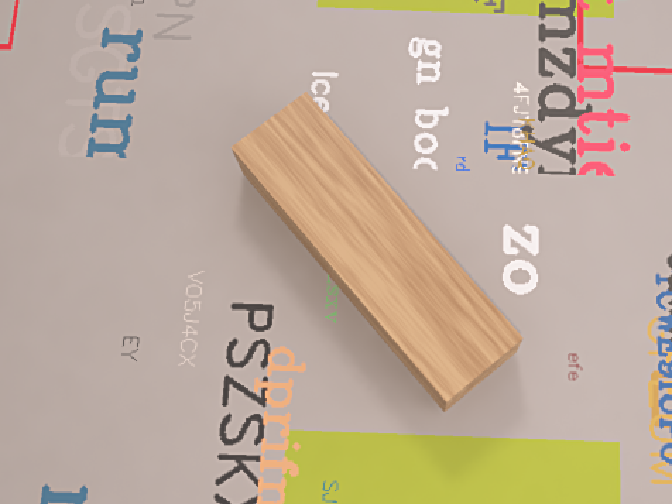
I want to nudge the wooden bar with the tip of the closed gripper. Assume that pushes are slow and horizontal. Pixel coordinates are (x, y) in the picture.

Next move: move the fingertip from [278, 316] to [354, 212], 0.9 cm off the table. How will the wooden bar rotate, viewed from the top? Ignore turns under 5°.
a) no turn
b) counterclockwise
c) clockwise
c
